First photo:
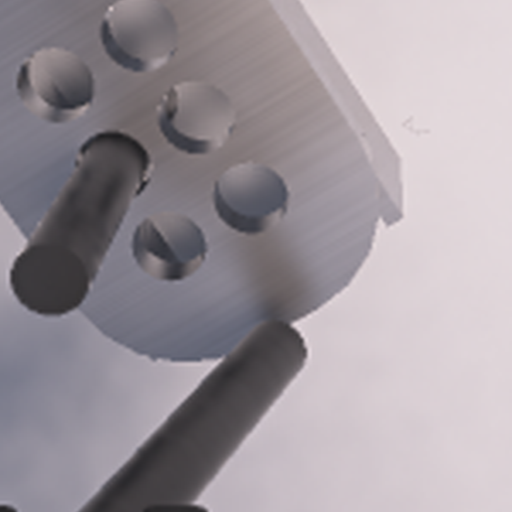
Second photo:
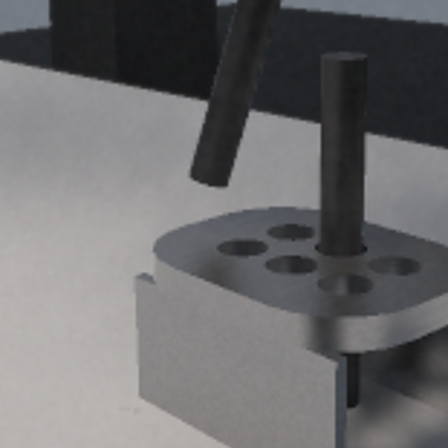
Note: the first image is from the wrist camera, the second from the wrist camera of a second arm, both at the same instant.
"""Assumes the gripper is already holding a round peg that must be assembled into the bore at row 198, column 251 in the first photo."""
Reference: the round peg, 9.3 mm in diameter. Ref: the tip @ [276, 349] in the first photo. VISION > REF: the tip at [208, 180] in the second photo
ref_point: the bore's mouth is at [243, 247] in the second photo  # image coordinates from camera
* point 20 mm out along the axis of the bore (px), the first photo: [238, 249]
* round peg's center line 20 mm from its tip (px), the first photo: [224, 409]
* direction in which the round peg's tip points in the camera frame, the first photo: [0.27, -0.22, 0.94]
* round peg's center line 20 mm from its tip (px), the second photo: [231, 97]
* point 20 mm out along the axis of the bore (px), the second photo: [242, 157]
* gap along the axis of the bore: 10 mm
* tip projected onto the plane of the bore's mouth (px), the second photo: [209, 220]
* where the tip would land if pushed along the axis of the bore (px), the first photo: [280, 320]

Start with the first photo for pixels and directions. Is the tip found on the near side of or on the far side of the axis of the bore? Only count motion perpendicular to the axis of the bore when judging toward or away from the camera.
far side

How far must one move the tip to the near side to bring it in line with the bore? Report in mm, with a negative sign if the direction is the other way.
19

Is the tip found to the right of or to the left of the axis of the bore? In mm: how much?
8 mm right

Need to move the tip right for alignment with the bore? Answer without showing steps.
no

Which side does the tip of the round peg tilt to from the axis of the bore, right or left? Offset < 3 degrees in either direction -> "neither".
right

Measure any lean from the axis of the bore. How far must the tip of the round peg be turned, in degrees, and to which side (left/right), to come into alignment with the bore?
16 degrees, left
